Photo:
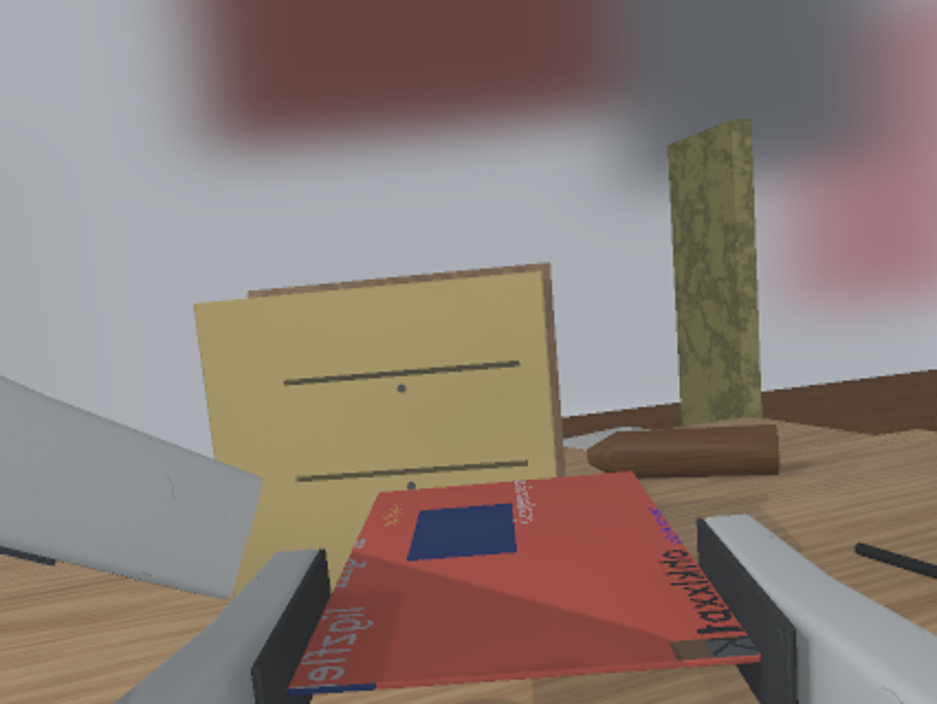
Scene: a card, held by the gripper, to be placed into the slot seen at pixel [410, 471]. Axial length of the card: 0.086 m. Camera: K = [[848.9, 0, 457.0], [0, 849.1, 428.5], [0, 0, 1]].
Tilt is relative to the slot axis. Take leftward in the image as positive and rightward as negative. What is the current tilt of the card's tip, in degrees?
3°

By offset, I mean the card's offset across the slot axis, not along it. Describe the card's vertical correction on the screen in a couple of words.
Move it down

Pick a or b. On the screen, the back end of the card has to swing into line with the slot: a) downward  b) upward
b

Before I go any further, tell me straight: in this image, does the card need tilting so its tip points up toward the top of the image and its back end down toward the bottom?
No

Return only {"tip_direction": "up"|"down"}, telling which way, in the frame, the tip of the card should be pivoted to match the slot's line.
{"tip_direction": "down"}

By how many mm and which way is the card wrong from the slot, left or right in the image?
22.3 mm right
